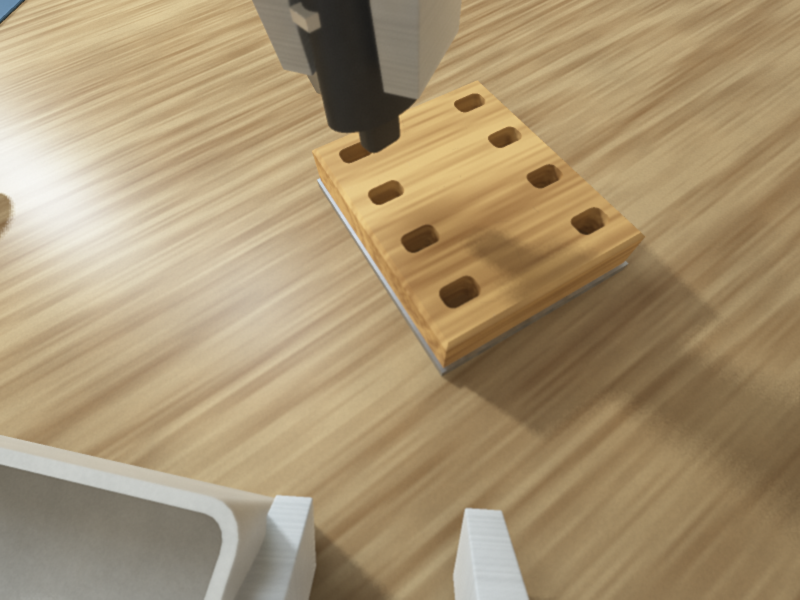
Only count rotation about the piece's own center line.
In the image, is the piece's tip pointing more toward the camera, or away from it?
Away
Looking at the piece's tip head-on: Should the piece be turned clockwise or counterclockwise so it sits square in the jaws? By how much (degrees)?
Clockwise, 25.8°
